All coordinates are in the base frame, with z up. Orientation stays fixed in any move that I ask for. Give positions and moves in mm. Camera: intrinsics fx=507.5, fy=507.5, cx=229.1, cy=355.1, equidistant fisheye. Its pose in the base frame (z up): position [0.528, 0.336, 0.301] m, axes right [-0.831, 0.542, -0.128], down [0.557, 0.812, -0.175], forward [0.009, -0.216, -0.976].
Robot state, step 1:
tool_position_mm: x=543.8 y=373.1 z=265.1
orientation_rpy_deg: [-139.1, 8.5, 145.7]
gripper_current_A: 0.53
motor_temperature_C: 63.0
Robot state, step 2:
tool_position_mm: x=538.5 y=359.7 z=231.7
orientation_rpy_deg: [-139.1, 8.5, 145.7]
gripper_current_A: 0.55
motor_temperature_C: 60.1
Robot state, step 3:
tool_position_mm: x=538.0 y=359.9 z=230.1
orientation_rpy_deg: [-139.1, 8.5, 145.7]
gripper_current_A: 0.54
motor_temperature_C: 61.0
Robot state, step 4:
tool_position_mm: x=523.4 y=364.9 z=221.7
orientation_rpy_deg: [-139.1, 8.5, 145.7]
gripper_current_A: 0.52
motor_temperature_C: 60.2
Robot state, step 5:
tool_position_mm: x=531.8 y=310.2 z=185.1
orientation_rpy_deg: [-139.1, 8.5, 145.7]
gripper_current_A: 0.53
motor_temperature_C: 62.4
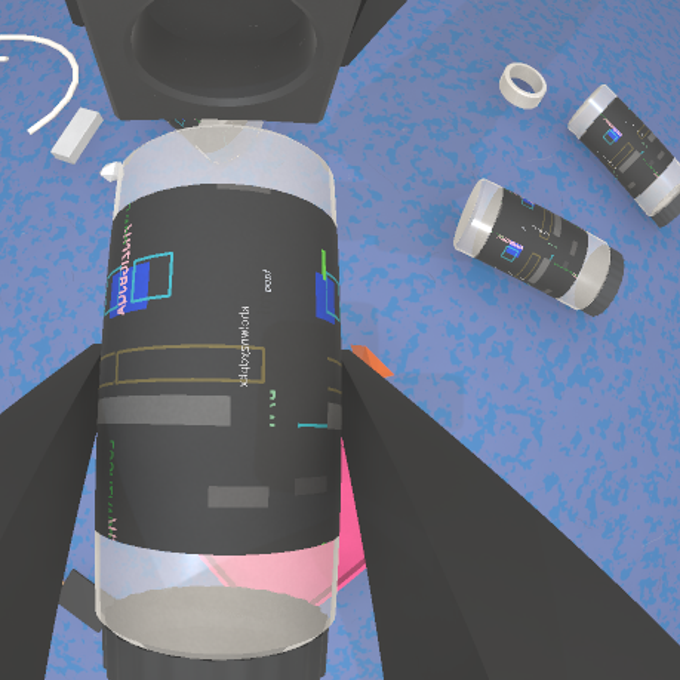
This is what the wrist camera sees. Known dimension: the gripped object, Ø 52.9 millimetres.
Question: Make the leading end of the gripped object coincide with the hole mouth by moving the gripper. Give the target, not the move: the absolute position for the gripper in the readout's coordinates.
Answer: x=507.6 y=271.4 z=184.7
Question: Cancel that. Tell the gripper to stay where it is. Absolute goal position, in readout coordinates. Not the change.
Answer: x=531.8 y=310.2 z=185.1
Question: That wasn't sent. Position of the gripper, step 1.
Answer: x=543.8 y=373.1 z=265.1
